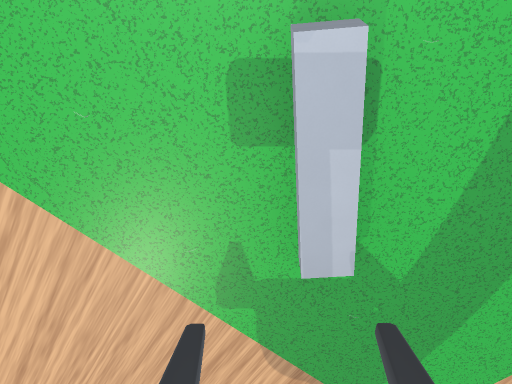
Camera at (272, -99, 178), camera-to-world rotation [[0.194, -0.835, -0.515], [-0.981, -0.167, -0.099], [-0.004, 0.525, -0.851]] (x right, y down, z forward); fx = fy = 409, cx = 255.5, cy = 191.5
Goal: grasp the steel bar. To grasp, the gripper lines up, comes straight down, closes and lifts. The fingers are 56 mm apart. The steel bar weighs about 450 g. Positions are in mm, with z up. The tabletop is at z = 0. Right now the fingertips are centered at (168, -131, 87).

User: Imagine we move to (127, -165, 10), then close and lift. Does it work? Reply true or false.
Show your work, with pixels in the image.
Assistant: Open fingertips: (273, 272) and (374, 272)
Their height above the table: 10 mm
Way in: clear.
The fingers overlap it by 7 mm from their tips.
They only catch its edge, so the first finger pushes it aside.
Answer: false

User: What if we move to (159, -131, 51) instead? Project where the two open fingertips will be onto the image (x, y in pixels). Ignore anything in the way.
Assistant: (211, 272) and (346, 272)

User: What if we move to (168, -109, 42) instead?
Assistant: (165, 234) and (299, 233)
